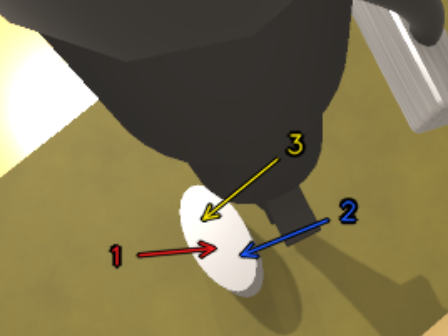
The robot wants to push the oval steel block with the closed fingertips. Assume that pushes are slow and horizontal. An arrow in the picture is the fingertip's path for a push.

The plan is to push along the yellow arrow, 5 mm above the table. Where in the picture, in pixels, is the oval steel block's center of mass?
[224, 244]

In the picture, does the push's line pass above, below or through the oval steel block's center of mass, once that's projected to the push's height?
Above it

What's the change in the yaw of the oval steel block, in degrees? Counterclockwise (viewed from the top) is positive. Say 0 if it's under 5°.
33
